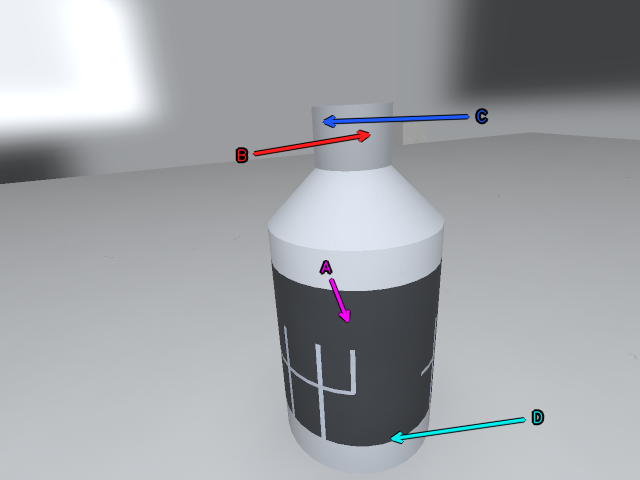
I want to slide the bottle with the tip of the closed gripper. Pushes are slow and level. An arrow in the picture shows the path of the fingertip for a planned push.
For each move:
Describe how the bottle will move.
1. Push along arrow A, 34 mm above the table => It slides along, and stays upright.
